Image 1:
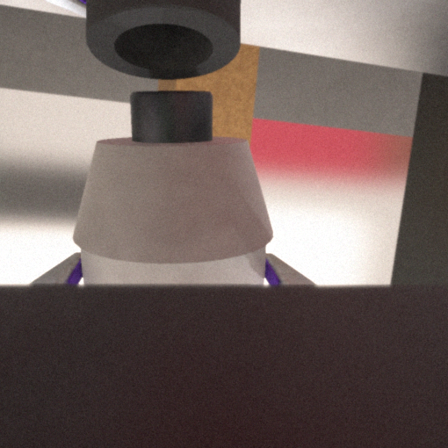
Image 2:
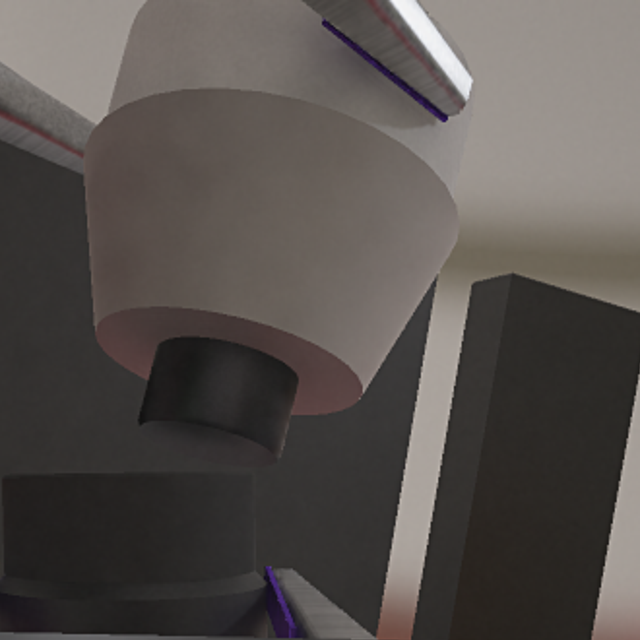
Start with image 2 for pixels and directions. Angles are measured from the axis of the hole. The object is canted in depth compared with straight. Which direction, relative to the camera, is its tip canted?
Toward the camera

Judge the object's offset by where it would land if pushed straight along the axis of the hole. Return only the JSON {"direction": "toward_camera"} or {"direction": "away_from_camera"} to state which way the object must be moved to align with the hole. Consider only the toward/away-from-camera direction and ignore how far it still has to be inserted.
{"direction": "toward_camera"}

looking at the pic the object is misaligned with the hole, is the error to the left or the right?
to the right

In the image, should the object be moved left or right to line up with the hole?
Left

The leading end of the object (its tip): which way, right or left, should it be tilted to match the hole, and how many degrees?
Right, 15°
